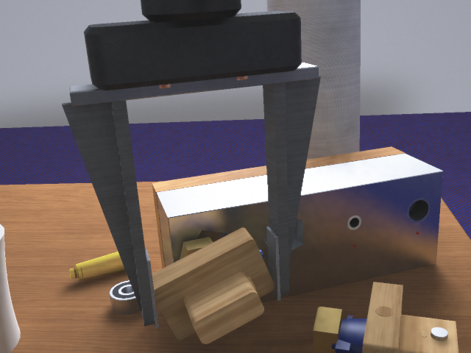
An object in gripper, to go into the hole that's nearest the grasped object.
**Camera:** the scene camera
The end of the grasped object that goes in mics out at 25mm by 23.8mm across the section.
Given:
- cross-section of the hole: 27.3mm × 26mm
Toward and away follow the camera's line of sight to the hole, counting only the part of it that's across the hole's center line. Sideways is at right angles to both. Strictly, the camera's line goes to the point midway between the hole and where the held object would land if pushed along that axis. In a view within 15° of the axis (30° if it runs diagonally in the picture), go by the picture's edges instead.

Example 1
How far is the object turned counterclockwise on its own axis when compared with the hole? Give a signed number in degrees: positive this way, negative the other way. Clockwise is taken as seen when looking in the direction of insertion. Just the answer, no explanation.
19

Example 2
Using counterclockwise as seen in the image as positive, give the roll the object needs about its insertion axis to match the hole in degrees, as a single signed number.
-19

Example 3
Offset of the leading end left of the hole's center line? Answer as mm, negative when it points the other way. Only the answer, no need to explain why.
8

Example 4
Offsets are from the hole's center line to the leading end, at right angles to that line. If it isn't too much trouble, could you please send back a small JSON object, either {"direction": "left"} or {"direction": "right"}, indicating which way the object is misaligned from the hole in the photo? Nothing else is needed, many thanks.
{"direction": "left"}
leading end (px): [197, 255]
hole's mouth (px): [211, 249]
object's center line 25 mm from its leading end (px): [208, 275]
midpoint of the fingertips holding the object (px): [216, 307]
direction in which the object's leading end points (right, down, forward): [-0.29, -0.30, 0.91]
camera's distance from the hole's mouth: 32.0 cm
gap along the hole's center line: 3 mm
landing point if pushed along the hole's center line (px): [196, 252]
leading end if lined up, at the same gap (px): [212, 251]
